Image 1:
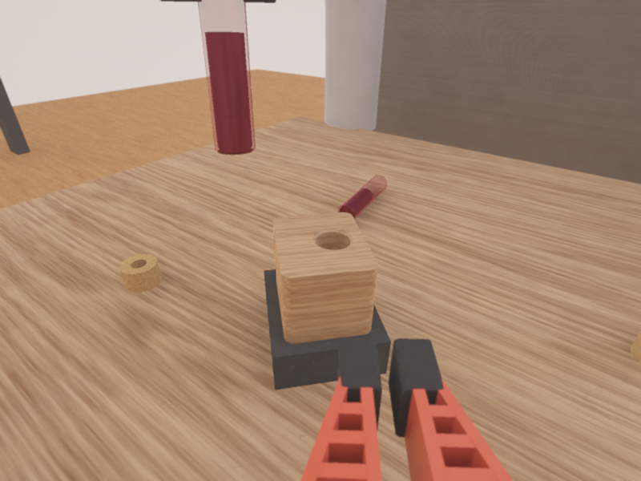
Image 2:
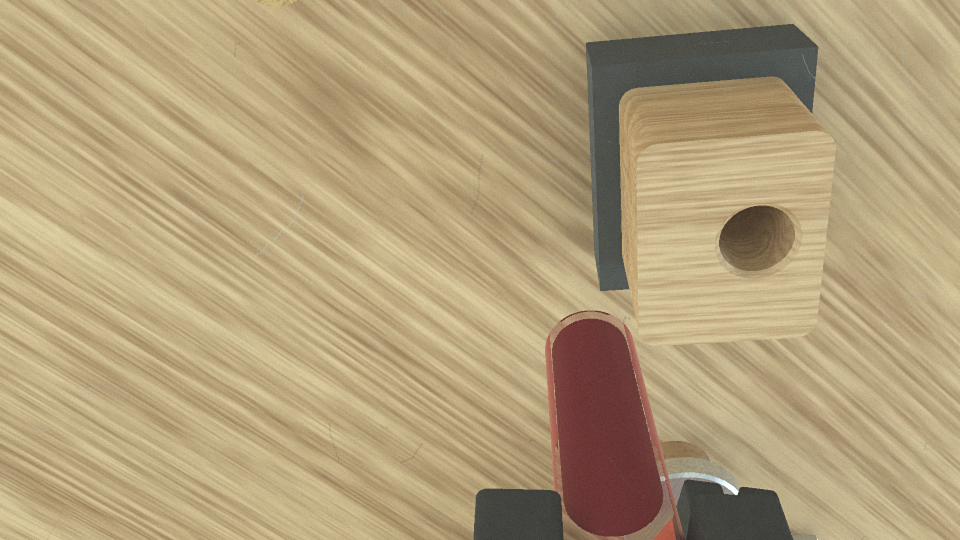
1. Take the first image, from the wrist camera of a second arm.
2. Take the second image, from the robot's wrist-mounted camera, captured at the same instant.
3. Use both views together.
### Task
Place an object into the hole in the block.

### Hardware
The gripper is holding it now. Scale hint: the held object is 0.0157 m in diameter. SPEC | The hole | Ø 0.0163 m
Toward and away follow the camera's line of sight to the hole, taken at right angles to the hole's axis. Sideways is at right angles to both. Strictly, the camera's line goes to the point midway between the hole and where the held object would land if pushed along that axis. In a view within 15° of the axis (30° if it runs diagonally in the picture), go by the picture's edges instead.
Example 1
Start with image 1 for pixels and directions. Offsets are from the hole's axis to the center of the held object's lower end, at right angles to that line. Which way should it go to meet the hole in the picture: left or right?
Right

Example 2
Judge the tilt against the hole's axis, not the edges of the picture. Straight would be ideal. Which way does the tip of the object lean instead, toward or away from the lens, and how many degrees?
Toward the lens, 5°
